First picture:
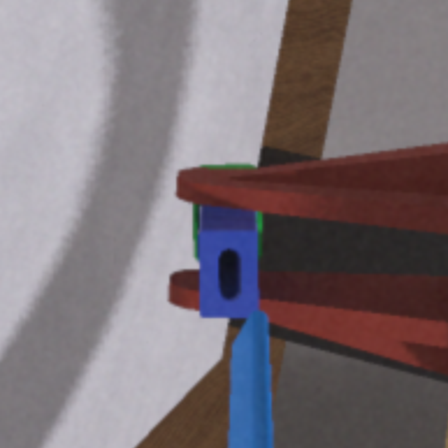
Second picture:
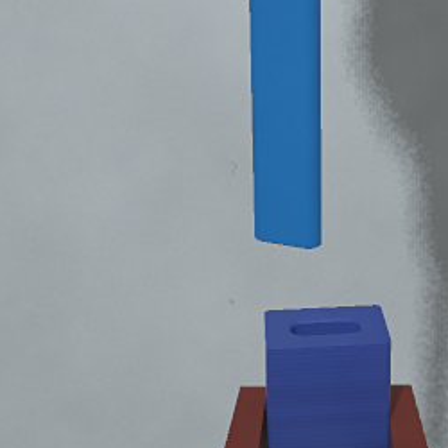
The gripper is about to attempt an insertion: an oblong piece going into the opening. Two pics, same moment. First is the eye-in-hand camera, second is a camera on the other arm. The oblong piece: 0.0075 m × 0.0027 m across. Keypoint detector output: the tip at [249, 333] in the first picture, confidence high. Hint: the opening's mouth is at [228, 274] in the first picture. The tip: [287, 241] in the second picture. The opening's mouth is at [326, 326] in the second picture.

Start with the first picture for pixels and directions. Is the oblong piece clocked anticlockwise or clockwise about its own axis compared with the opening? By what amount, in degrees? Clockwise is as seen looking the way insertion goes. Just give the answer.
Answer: 28.6° clockwise
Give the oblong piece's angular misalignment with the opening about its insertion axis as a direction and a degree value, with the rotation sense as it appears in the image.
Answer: clockwise 28.6 deg
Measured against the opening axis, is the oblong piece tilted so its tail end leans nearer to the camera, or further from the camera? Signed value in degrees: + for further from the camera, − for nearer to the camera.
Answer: -0.1
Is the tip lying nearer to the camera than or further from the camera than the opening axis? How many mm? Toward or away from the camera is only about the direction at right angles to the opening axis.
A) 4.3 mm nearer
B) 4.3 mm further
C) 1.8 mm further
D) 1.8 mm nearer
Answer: B
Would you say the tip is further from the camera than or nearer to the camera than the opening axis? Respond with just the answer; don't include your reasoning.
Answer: further
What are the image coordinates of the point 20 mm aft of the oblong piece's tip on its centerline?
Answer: [250, 398]
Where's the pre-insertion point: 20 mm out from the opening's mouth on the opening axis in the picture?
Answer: [229, 328]
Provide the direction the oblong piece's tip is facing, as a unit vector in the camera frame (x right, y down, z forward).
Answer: [-0.01, -0.23, 0.97]
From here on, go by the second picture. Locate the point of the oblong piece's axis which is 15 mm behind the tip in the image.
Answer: [285, 102]
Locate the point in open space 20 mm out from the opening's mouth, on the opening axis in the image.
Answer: [325, 155]
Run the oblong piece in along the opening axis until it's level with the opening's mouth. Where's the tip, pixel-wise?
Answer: [289, 341]
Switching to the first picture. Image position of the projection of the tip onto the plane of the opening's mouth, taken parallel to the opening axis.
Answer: [247, 301]
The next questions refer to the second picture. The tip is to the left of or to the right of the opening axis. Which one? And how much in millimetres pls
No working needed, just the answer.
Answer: 4.0 mm left
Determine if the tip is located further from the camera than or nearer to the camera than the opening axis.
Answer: nearer
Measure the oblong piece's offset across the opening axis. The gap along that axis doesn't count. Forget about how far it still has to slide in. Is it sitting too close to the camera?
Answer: Yes
